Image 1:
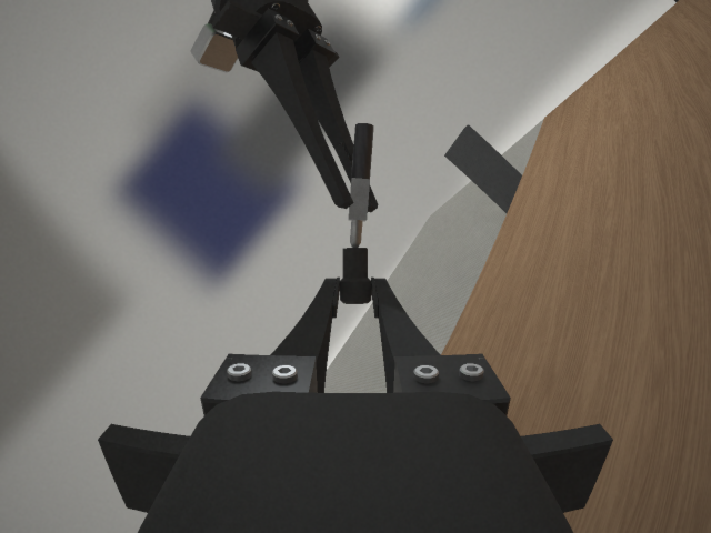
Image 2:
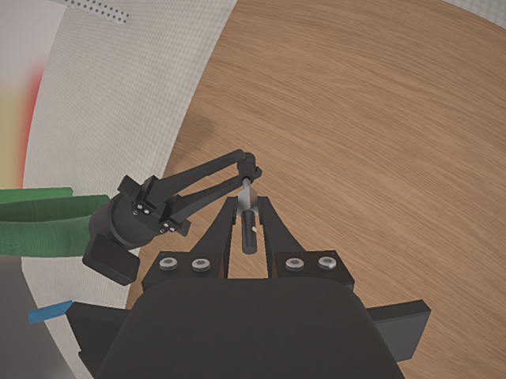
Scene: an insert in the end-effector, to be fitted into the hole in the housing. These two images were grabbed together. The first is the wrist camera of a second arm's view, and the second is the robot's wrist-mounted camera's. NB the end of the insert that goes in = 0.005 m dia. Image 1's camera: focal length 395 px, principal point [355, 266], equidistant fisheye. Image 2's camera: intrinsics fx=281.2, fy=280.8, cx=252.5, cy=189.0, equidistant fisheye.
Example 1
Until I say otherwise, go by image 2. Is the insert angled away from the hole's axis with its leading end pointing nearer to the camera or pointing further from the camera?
nearer
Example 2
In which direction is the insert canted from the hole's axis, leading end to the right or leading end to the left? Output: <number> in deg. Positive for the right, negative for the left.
-1.9
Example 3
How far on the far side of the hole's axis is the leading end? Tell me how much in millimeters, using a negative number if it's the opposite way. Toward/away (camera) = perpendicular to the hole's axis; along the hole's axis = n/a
-0.1
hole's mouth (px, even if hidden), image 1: [355, 248]
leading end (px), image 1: [355, 247]
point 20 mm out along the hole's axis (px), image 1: [354, 202]
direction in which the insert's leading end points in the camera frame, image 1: [-0.08, 1.00, 0.04]
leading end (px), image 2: [246, 179]
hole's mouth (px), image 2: [246, 179]
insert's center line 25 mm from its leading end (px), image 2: [247, 208]
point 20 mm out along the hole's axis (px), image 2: [246, 199]
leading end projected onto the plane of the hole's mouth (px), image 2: [246, 179]
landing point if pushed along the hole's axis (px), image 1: [355, 248]
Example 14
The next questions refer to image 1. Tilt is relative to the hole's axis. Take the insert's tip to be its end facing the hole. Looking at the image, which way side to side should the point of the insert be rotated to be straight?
Right
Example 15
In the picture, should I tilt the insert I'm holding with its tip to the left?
No
